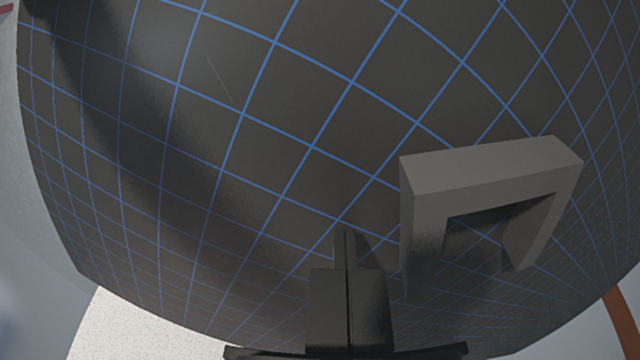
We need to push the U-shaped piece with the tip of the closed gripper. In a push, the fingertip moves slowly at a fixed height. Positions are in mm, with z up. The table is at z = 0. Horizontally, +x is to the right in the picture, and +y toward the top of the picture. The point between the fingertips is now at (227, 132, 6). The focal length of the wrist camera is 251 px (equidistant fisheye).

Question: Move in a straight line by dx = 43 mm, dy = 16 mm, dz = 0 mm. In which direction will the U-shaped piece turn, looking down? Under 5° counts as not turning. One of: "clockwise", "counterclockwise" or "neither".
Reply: neither

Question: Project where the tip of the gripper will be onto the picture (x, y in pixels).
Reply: (426, 218)
